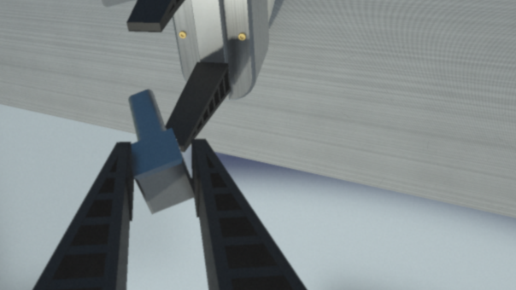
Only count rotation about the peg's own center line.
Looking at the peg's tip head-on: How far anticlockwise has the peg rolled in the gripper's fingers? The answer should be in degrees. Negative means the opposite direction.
-18
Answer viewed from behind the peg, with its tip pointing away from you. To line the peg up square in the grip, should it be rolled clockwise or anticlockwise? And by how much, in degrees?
Clockwise, 18°
